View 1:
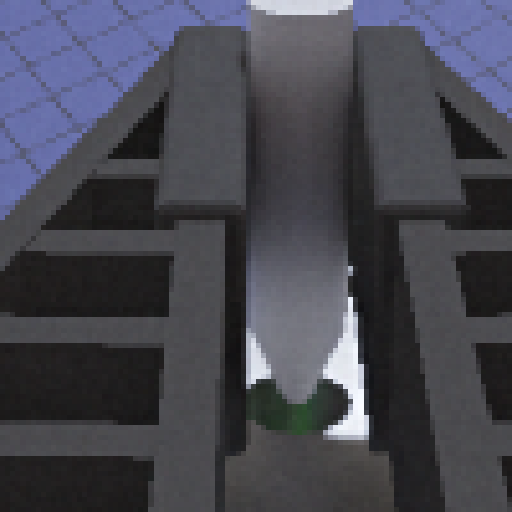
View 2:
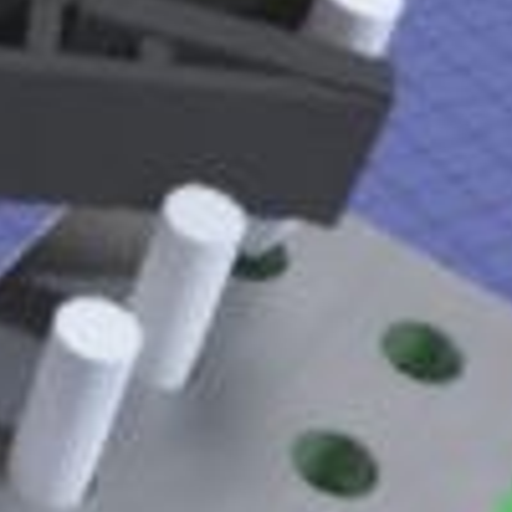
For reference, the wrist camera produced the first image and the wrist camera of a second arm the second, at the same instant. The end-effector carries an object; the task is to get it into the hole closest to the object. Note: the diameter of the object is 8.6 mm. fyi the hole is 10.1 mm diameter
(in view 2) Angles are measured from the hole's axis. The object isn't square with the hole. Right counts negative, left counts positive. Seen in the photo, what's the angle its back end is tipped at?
-1.7°
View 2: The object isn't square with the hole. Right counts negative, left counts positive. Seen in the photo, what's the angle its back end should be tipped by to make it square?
1.7°
